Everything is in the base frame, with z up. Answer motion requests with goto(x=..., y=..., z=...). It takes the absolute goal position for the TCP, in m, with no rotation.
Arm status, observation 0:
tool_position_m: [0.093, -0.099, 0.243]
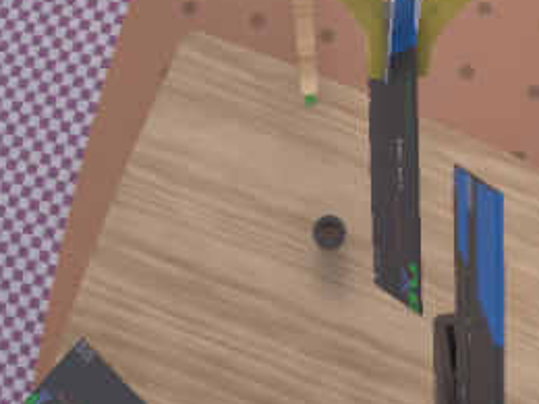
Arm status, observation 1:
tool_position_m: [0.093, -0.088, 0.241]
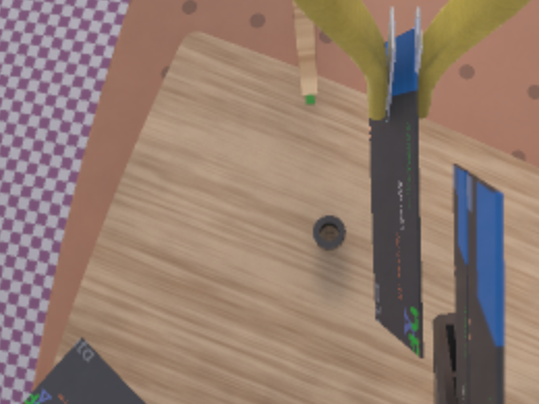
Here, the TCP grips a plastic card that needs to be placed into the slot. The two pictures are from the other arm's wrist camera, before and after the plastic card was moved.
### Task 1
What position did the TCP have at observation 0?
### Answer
[0.093, -0.099, 0.243]
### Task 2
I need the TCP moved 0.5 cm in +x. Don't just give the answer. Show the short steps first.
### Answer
Now at [0.093, -0.088, 0.241]
Move by [0.005, 0.000, 0.000]
x: 0.093 + 0.005 = 0.098
y: -0.088 + 0.000 = -0.088
z: 0.241 + 0.000 = 0.241
So: goto(x=0.098, y=-0.088, z=0.241)
